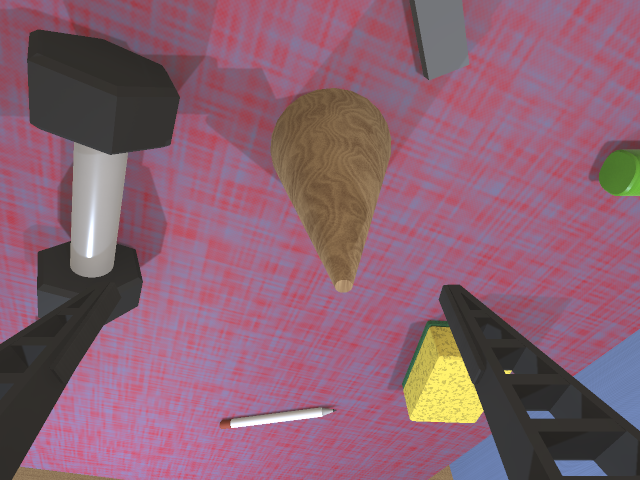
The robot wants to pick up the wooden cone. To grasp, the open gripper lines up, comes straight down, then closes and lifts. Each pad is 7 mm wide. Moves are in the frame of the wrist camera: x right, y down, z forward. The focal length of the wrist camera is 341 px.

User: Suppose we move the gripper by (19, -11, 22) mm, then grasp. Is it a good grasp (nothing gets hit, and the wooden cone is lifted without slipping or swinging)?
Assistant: Yes.

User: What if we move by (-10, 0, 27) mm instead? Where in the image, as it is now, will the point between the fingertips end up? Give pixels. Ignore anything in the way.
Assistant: (262, 280)

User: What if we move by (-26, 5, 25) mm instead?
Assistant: (221, 293)

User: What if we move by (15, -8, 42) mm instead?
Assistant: (326, 257)

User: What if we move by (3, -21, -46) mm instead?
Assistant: (271, 212)
